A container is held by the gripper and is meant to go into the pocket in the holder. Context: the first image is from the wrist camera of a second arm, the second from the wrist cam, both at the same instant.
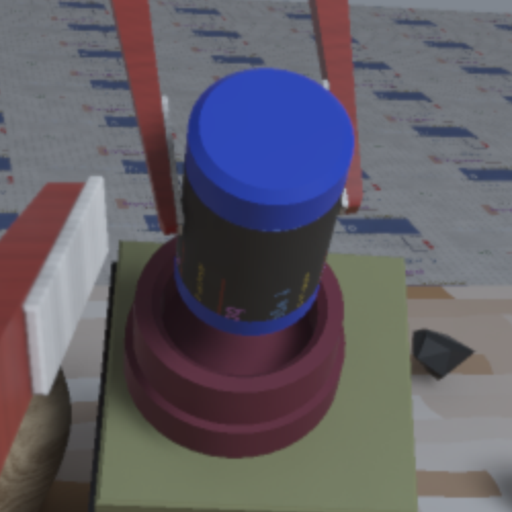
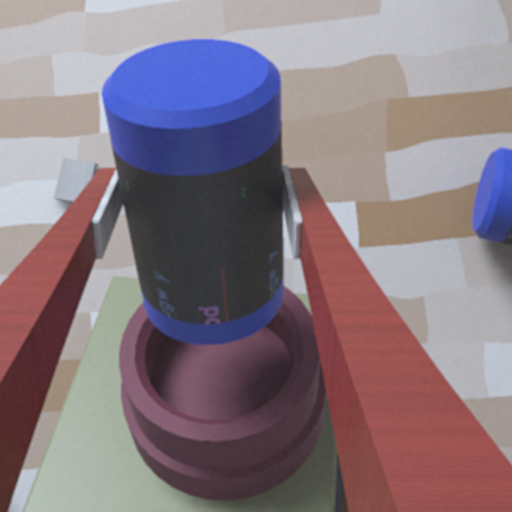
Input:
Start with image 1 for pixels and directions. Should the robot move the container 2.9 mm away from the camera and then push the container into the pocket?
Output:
Not yet. Swing the container's tail end 6 deg away from the camera, pivoting on its leading end. Then make that move, and push it straight in.
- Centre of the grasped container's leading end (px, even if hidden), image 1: [247, 276]
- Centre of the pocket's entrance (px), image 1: [240, 302]
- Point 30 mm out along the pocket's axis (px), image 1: [250, 218]
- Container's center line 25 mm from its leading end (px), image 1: [257, 213]
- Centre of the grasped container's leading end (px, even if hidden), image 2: [214, 296]
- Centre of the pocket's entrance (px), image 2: [218, 344]
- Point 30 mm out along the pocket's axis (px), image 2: [207, 258]
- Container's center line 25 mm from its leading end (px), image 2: [204, 206]
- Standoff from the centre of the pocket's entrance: 14.1 mm
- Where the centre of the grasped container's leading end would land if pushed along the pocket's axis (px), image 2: [219, 333]
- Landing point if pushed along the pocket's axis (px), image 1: [242, 314]

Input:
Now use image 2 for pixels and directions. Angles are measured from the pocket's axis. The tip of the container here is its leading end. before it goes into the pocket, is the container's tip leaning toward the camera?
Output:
yes
